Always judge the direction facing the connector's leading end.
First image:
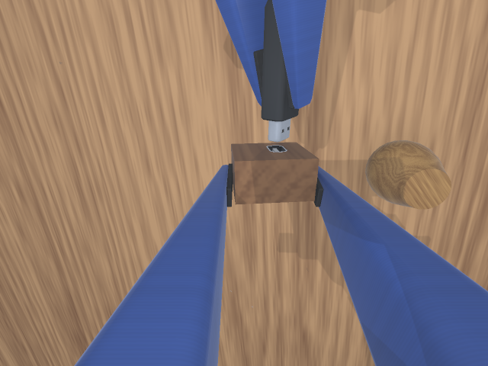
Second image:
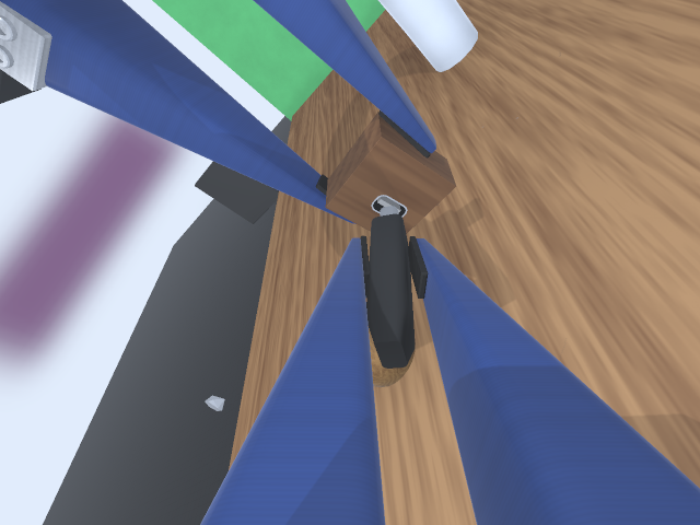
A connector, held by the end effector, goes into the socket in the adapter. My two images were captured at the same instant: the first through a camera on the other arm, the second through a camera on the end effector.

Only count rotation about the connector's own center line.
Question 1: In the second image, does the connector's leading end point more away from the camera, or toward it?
Away
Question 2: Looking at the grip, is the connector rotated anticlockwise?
No
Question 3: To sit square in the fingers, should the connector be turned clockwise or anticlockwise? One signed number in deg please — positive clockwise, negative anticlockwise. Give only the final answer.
-16
